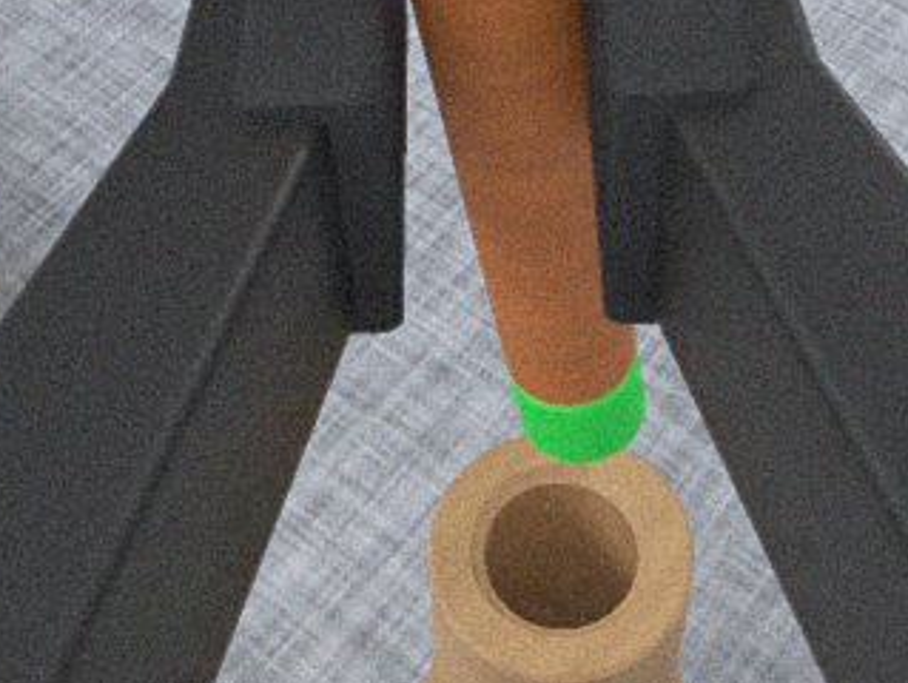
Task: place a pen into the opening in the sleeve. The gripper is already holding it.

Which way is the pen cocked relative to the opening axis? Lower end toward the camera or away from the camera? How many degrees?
0°
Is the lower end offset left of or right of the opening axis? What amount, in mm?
1.2 mm right
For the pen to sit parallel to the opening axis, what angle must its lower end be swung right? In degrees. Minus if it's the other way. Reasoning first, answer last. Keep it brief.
Lower end at (584, 412)
30 mm back along its center line: (532, 169)
If it were straight, that would be at (598, 171)
The difference has a component of 66.1 px left
At about 15.86 px/mm, that's 66.1 / 15.86 = 4.2 mm
Its top leans asin(4.2 / 30) = 8° that way, so its lower end points right
Final answer: -8
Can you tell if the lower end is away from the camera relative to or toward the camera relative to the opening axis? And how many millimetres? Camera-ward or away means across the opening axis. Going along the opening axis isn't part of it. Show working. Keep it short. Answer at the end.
Lower end at (584, 412), opening at (561, 547)
Gap along the axis ≈ 7.9 mm
Pushed straight in, it lands at (580, 462)
Its miss has a component of 85.9 px away from the camera
Scale that way ≈ 11.93 px/mm
Offset = 85.9 / 11.93 = 7.2 mm
Final answer: 7.2 mm away
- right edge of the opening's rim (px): (639, 553)
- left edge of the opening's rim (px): (484, 542)
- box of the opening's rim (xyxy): [484, 476, 638, 622]
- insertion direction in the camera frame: [0.00, 0.68, 0.74]
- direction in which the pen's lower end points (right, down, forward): [0.14, 0.68, 0.72]
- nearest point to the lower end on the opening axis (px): (563, 499)
